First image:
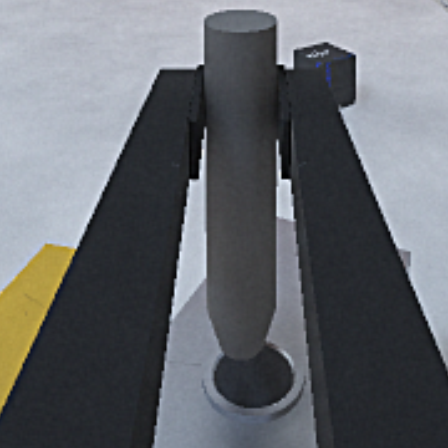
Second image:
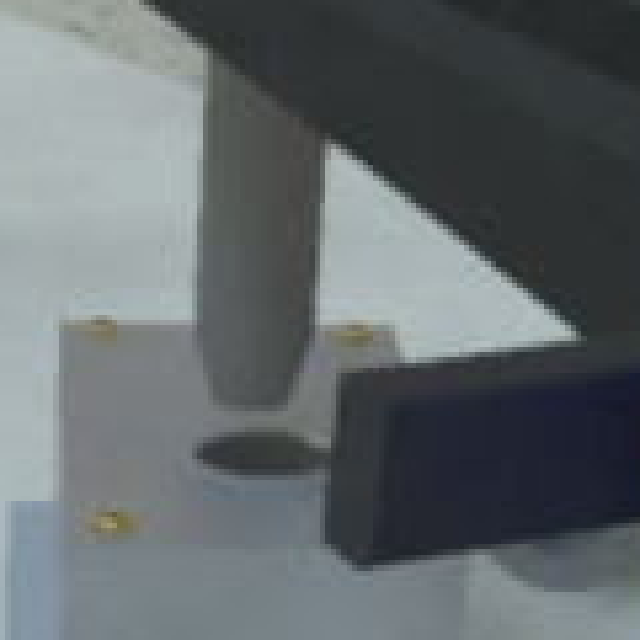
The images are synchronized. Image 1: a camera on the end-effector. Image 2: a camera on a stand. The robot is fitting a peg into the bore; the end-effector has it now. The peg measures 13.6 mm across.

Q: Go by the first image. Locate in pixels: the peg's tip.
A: [241, 342]
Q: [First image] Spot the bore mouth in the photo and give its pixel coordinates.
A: [253, 372]
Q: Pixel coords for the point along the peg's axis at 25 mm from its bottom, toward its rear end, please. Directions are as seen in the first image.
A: [241, 225]
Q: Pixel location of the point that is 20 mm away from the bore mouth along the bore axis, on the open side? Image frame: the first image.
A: [253, 280]
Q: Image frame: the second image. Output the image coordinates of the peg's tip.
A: [250, 398]
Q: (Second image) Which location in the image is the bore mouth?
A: [264, 452]
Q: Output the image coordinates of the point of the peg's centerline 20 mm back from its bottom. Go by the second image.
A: [260, 224]
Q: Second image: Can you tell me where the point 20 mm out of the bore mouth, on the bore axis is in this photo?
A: [273, 282]
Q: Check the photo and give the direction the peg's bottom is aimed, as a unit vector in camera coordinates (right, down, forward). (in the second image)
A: [-0.01, 0.89, 0.46]
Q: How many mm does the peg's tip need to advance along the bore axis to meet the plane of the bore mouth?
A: 6.9 mm
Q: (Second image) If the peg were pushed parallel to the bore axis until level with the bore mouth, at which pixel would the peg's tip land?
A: [247, 456]
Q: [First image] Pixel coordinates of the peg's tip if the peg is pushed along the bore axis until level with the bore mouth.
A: [241, 373]
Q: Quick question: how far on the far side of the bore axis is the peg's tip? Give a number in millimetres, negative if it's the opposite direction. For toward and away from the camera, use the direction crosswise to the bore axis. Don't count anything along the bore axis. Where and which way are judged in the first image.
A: -0.3
